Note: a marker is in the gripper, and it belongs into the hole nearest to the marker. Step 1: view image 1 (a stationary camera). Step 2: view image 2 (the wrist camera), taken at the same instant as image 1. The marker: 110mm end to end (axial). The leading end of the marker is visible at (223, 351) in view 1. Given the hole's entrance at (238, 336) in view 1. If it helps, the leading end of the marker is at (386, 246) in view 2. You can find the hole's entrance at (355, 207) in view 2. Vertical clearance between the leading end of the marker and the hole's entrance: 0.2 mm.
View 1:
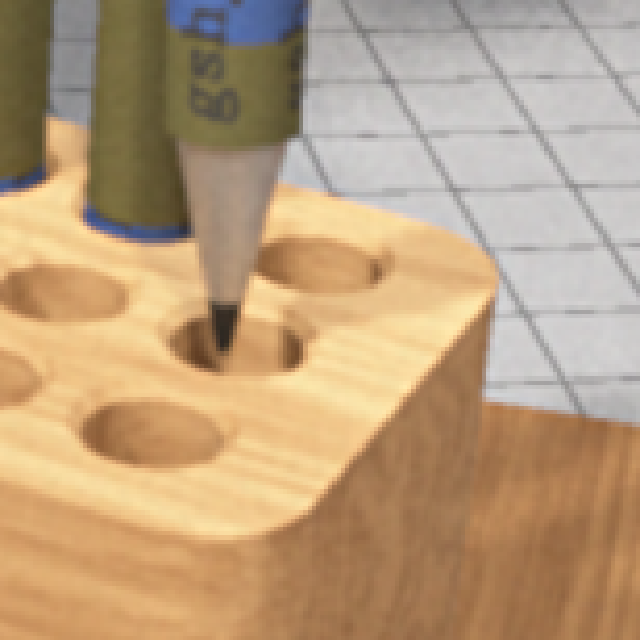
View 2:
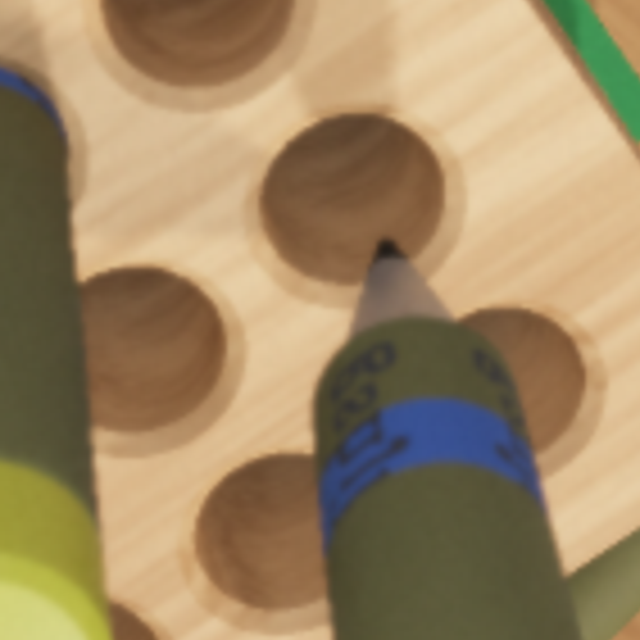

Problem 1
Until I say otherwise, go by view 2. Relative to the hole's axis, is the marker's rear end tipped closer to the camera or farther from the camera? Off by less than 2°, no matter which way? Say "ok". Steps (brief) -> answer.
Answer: If it were straight, the marker would be seen about 27° from end-on
It's seen about 26° from end-on
Its rear end leans 27 - 26 = 1° closer to the camera, so its leading end points farther from the camera
Final answer: ok
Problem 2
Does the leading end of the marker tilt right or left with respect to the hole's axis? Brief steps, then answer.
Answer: Leading end at (386, 246)
50 mm back along its center line: (450, 609)
If it were straight, that would be at (519, 610)
The difference has a component of 65.0 px left
At about 16.79 px/mm, that's 65.0 / 16.79 = 3.9 mm
Its rear end leans asin(3.9 / 50) = 4° that way, so its leading end points right
Final answer: right
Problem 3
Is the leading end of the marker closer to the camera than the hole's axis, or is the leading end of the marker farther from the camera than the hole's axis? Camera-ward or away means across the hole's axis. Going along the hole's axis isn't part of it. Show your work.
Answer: View 2: leading end at (386, 246), hole at (355, 207)
View 1: leading end at (223, 351), hole at (238, 336)
Let g be the gap along the axis, d the offset away from view 2's camera, and s the offset to the right in view 2
s ≈ 1.2 mm
In view 2 it looks 3.7 mm out along the axis: 0.44 g + 0.9 d - 0.01 s = 3.7
In view 1 it looks -1.7 mm out along the axis: 0.87 g - 0.39 d - 0.3 s = -1.7
Solving: g = 0.3 mm, d = 4.0 mm
Final answer: farther
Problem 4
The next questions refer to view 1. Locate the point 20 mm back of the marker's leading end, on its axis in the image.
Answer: (231, 177)
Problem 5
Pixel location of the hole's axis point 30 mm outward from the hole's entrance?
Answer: (261, 83)
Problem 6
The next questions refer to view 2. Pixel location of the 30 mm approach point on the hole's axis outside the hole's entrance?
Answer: (421, 395)
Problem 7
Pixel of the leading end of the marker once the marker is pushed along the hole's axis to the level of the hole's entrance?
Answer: (385, 245)
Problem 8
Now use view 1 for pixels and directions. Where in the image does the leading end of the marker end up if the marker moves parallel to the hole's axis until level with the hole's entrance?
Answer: (223, 352)
